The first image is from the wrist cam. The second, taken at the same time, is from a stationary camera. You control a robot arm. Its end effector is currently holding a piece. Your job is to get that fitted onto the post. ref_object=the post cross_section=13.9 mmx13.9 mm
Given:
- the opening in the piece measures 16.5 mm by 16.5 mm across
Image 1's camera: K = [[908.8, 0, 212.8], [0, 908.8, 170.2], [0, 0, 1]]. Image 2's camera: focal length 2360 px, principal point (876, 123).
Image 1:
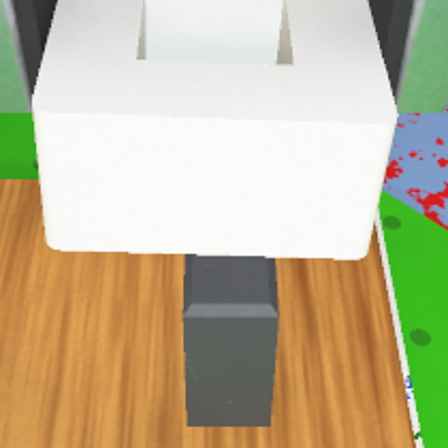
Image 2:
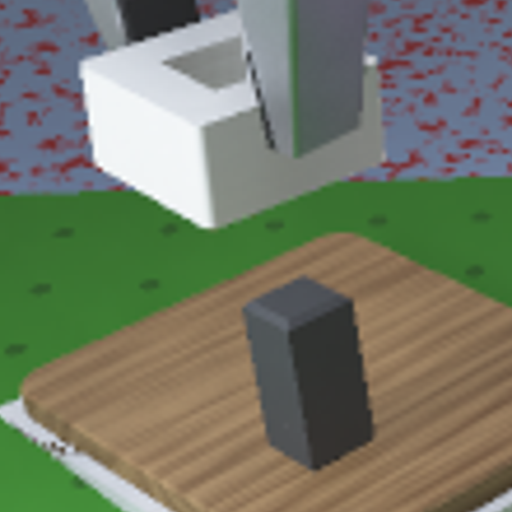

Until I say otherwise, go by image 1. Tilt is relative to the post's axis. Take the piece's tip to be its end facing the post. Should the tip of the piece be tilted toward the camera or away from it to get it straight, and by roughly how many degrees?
Away from the camera, 2°
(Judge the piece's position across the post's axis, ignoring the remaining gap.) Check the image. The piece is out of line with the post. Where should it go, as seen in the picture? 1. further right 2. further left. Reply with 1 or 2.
1
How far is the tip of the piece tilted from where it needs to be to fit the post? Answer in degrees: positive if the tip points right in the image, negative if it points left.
-3°
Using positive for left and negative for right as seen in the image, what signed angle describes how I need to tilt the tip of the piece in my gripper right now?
-3°
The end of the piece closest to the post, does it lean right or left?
It leans left.
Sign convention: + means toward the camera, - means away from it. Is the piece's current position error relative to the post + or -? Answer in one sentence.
The error is +.
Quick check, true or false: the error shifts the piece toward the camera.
True
